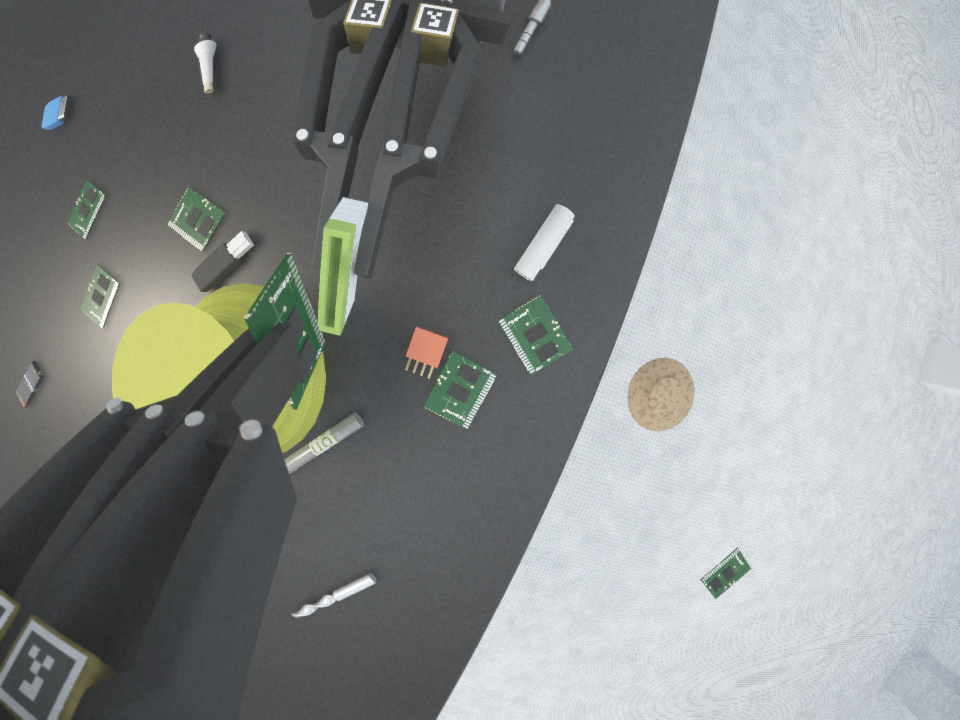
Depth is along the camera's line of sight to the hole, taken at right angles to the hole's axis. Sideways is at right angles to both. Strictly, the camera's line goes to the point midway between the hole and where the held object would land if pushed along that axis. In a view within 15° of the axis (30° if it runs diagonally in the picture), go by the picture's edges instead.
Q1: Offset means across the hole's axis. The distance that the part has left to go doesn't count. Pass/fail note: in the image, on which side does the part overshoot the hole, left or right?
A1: Left
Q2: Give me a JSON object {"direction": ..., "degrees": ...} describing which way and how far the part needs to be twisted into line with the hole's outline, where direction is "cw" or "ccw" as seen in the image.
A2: {"direction": "cw", "degrees": 20}
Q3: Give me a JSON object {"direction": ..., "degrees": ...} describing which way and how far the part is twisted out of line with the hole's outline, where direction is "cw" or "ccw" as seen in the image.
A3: {"direction": "ccw", "degrees": 20}
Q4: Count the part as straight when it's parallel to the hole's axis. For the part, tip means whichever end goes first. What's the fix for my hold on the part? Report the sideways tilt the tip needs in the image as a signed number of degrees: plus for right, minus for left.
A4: -2°
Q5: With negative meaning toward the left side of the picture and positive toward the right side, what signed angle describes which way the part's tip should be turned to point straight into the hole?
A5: -2°
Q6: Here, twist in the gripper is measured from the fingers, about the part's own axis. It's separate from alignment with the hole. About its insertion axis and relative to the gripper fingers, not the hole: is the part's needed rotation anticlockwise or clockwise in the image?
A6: clockwise
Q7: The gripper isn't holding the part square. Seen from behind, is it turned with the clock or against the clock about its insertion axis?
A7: It's turned against the clock.
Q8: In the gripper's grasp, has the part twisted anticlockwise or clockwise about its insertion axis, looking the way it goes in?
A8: Anticlockwise
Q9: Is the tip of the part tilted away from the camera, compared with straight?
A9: No
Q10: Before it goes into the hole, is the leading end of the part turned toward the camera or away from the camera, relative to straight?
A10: toward
